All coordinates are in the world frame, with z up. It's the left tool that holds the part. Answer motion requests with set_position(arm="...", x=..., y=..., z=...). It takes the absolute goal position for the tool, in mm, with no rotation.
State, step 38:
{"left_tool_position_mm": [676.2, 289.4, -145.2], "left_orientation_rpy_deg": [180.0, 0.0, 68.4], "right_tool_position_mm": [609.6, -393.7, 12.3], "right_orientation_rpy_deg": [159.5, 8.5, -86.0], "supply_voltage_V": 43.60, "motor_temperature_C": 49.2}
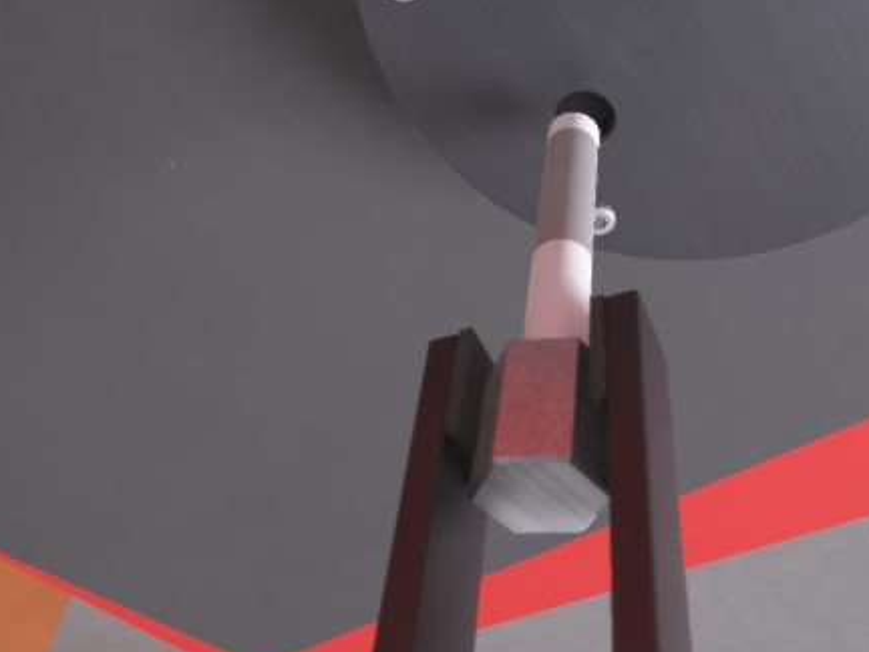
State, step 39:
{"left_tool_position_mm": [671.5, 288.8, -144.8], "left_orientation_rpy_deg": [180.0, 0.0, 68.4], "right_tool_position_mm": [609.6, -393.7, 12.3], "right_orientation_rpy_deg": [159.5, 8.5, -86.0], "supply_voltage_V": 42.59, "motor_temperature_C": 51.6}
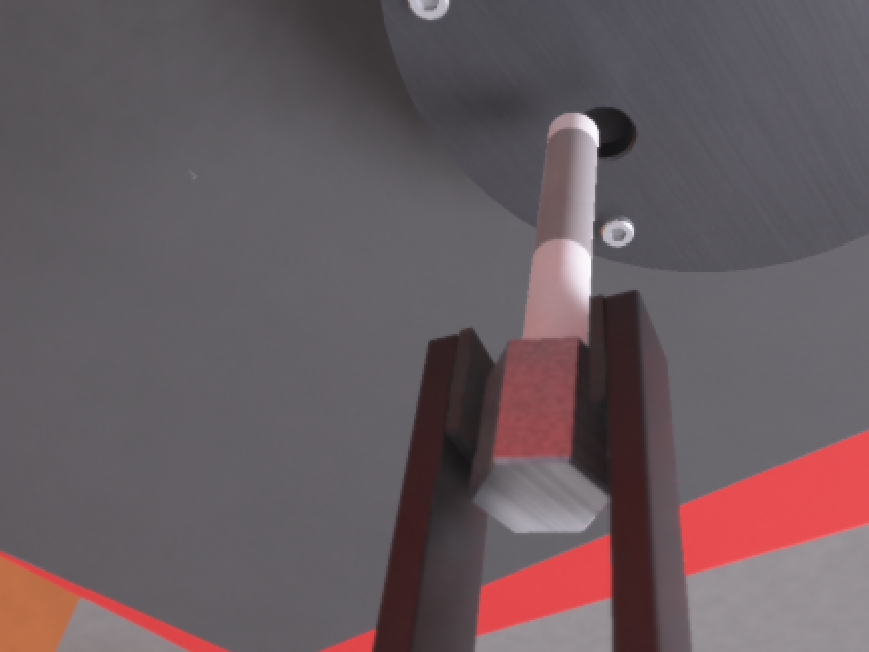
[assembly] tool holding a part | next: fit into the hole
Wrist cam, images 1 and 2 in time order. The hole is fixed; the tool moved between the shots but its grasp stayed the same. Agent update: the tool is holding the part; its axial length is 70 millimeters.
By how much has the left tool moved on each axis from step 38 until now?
[-4.7, -0.6, 0.4]
